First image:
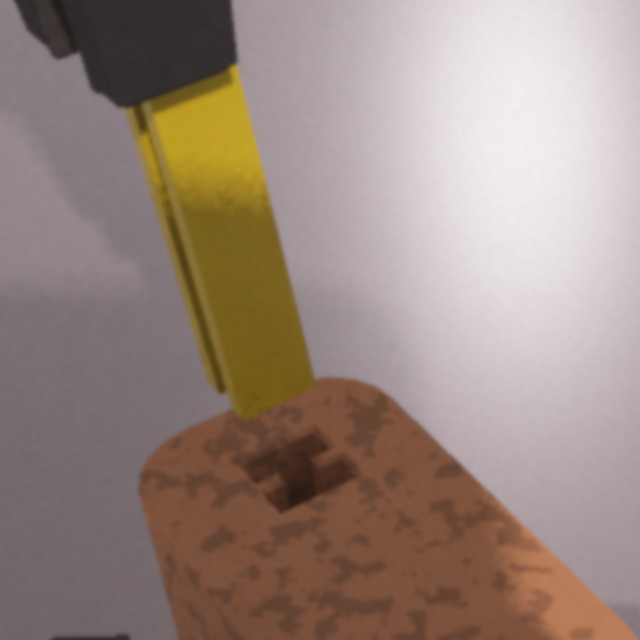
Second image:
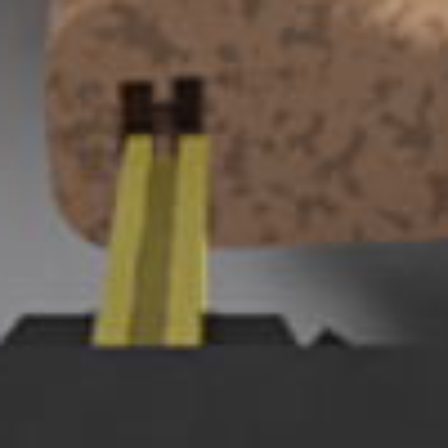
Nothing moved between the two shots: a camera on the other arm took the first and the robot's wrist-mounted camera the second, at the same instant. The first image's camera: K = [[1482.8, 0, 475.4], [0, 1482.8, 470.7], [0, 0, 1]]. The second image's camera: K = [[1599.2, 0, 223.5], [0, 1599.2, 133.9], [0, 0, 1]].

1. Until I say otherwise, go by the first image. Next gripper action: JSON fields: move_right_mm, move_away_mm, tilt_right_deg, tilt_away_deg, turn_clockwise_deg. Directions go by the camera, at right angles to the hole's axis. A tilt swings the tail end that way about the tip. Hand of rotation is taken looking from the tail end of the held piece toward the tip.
{"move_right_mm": 1.8, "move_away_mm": 0.4, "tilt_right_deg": 4, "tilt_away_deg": -4, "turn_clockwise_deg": -1}
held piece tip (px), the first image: [263, 388]
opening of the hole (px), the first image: [297, 468]
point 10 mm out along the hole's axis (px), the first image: [282, 385]
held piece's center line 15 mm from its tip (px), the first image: [222, 242]
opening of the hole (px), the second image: [164, 121]
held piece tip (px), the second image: [167, 171]
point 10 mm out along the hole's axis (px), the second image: [169, 151]
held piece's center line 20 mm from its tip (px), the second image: [159, 260]
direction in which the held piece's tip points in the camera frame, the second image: [0.00, -0.34, 0.94]
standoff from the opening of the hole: 10 mm
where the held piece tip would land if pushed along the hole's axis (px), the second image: [162, 138]
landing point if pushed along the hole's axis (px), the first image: [279, 474]
